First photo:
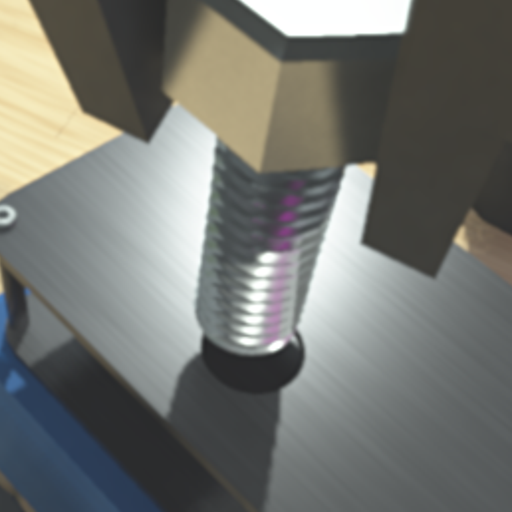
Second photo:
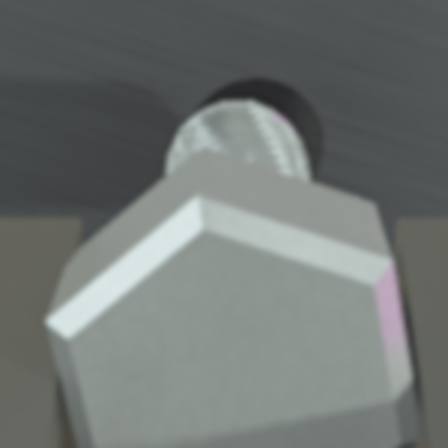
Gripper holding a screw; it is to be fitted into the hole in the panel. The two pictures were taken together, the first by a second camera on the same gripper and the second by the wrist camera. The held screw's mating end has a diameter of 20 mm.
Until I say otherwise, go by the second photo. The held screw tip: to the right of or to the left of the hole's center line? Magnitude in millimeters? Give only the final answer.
Left, 2.7 mm
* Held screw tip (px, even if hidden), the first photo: (246, 312)
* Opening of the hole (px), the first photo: (253, 347)
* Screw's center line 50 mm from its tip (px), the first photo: (294, 91)
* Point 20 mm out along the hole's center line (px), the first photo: (268, 283)
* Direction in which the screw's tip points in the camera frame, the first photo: [-0.14, 0.57, 0.81]
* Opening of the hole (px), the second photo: (255, 145)
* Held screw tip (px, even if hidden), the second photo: (237, 166)
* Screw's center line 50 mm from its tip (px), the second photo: (237, 307)
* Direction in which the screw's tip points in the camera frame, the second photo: [0.00, -0.30, 0.95]
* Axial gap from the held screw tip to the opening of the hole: 10.0 mm
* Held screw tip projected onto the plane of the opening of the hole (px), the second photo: (237, 147)
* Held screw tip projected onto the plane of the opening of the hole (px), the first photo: (240, 343)
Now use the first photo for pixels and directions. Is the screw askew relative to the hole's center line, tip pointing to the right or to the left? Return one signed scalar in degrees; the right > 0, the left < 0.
0
